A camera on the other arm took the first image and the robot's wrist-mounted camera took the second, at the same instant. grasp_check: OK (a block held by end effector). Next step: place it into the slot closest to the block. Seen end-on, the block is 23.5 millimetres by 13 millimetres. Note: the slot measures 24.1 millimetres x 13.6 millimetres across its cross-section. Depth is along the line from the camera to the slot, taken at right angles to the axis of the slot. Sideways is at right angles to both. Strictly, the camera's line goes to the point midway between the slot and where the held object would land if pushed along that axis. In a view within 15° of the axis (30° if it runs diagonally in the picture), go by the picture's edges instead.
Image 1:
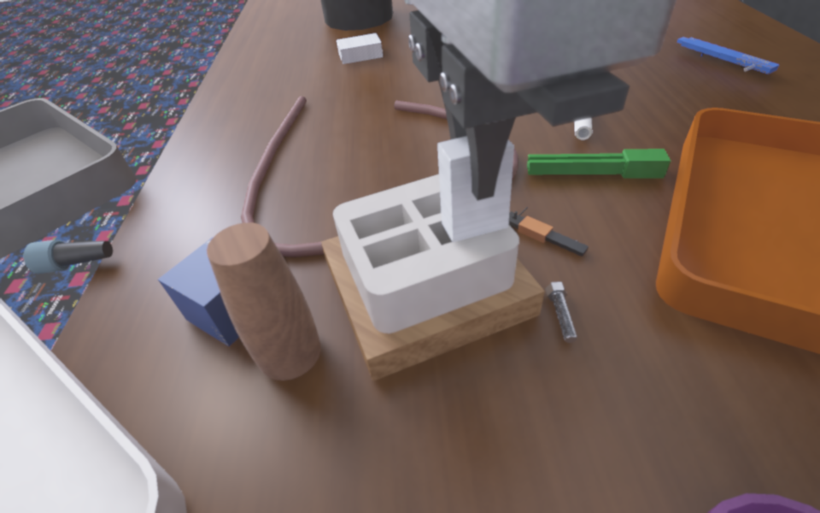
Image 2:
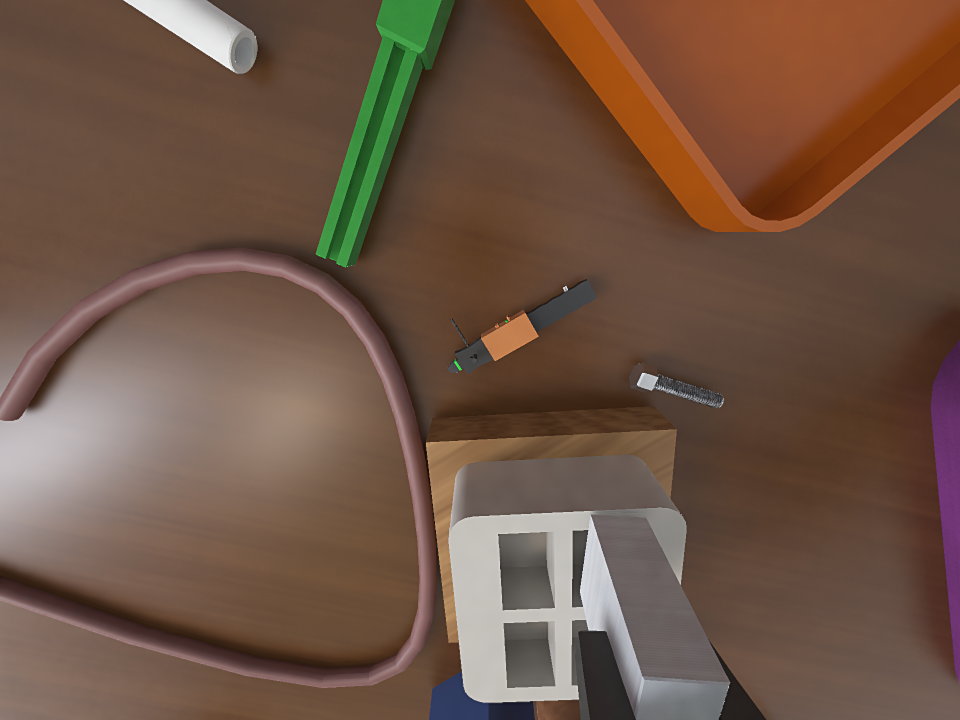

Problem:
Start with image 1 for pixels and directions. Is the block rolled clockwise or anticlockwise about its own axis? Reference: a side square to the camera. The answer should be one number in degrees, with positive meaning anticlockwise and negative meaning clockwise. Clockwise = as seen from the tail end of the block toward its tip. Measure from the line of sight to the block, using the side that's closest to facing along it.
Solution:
+23

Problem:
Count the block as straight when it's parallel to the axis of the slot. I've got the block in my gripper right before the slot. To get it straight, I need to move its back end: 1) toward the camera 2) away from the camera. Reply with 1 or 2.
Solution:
1

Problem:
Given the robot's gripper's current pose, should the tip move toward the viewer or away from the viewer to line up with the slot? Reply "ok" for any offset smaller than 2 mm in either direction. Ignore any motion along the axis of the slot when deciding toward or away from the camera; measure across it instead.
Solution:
ok

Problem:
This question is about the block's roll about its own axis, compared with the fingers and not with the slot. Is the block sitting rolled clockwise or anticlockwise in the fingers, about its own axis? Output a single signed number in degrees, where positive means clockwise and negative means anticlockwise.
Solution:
0

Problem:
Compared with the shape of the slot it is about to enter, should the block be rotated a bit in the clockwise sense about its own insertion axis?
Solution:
No

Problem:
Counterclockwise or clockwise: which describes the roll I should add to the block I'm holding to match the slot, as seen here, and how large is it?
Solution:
Counterclockwise, 5°.

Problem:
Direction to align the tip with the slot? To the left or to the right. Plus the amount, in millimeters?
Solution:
left, 5 mm

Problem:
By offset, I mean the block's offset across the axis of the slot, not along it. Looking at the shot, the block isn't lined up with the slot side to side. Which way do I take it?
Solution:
Left
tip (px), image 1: (474, 225)
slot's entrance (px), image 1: (461, 226)
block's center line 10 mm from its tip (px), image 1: (474, 206)
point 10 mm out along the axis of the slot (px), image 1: (461, 207)
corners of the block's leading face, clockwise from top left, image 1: (441, 223), (494, 209), (508, 228), (452, 242)
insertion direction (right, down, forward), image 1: [0.07, 0.70, 0.71]
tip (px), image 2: (611, 555)
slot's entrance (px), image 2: (599, 569)
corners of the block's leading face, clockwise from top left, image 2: (590, 513), (645, 516), (631, 593), (579, 590)
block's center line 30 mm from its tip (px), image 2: (656, 685)
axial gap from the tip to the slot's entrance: 0 mm
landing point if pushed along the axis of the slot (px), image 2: (610, 553)
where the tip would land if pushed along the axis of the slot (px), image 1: (474, 226)

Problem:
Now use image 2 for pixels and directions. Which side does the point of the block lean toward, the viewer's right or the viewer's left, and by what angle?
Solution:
The viewer's right, 2°
